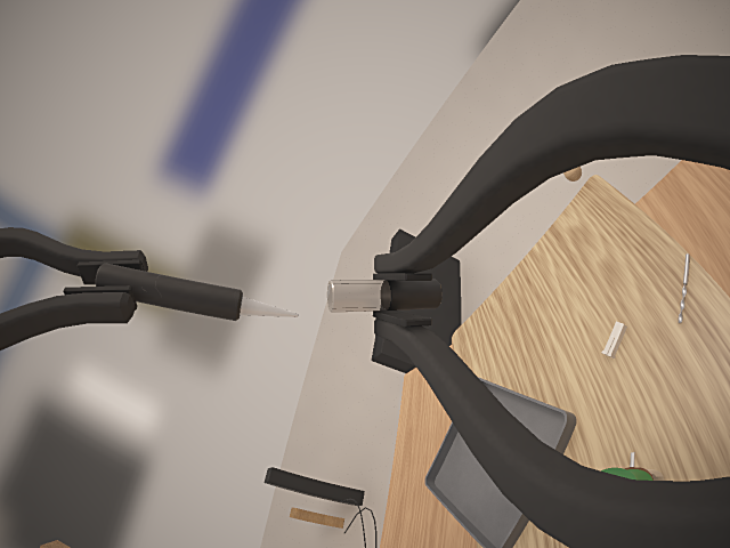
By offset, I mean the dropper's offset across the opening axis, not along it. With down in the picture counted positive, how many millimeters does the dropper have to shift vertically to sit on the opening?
-6.7 mm
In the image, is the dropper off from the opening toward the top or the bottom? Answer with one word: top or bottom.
bottom
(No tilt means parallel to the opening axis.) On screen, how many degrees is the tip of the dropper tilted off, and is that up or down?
10°, down
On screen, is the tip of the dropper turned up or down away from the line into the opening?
down
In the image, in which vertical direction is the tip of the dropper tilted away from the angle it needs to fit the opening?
Down
